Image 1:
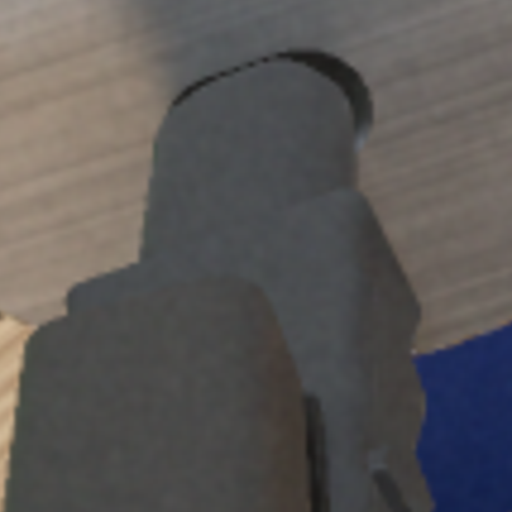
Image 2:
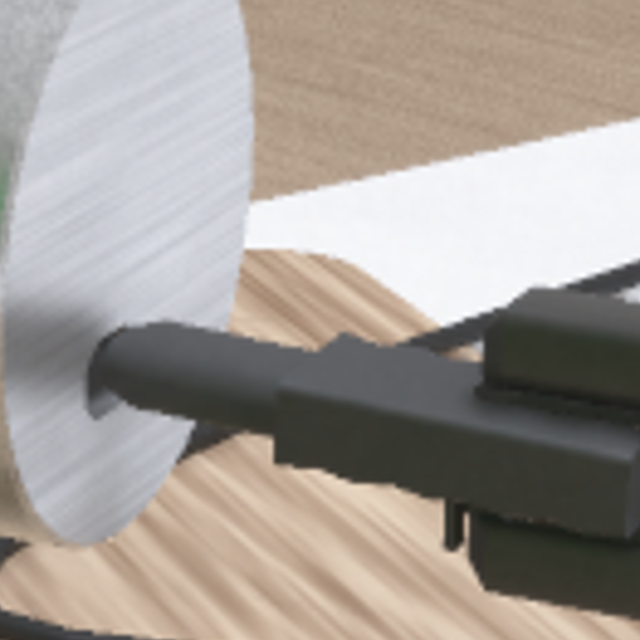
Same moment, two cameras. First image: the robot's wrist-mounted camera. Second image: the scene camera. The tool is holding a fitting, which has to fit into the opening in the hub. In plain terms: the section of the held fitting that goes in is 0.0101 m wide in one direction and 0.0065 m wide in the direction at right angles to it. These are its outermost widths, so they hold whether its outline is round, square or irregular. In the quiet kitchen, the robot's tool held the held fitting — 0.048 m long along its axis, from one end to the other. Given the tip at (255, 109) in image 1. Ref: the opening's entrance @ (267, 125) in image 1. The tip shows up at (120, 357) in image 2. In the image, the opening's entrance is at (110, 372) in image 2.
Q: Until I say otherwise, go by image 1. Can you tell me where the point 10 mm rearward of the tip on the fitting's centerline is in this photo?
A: (249, 213)
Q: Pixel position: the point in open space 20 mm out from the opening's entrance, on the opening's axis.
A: (275, 336)
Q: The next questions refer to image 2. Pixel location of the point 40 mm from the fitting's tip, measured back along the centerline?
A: (557, 450)
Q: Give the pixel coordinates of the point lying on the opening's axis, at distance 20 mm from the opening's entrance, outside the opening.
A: (327, 410)
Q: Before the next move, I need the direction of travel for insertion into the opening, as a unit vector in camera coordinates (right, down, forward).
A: [-0.91, -0.15, 0.40]
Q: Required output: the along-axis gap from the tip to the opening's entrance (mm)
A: 0.9 mm
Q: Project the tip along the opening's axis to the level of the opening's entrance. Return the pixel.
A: (111, 356)
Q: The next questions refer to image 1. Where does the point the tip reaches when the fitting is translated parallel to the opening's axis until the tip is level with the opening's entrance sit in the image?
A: (255, 101)
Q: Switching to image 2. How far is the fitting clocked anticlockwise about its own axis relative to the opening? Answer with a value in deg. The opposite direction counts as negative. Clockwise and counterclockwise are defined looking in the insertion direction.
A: 4
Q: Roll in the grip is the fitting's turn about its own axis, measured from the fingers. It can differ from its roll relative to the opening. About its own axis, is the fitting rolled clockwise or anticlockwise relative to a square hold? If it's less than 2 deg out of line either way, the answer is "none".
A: Anticlockwise
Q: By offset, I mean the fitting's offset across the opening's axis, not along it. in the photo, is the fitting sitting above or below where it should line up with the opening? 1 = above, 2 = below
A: 1
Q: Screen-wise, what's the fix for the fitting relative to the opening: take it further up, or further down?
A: Take it further down on the screen.
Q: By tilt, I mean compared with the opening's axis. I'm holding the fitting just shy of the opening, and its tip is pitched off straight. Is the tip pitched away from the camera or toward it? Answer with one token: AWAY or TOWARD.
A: AWAY
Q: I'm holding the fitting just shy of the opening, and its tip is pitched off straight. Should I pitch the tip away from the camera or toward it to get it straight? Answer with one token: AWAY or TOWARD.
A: TOWARD
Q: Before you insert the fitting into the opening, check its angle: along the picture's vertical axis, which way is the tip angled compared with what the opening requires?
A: Up
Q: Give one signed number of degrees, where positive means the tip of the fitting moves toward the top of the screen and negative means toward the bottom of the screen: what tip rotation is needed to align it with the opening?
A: -2
